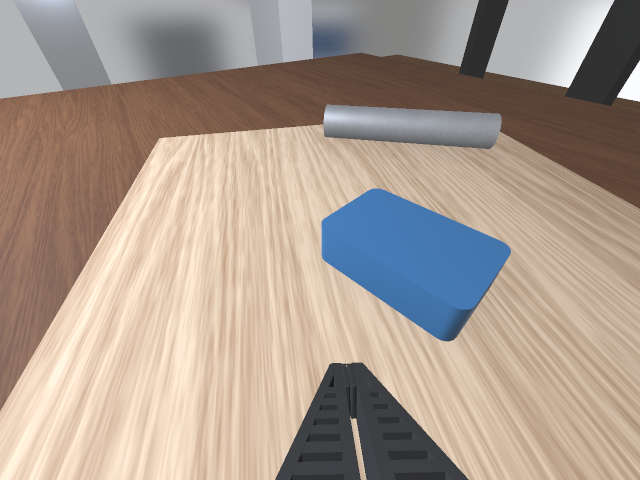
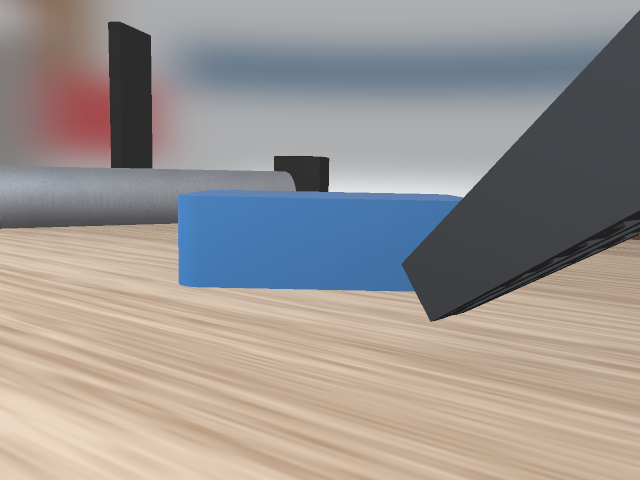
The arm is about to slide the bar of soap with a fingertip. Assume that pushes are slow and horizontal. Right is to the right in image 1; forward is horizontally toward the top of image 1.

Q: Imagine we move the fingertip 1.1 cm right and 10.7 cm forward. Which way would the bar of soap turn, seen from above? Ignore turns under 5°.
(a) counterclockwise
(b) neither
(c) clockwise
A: c

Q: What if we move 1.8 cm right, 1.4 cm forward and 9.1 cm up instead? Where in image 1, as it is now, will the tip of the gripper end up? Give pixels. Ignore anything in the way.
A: (444, 141)

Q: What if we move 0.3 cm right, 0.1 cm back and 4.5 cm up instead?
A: (363, 316)
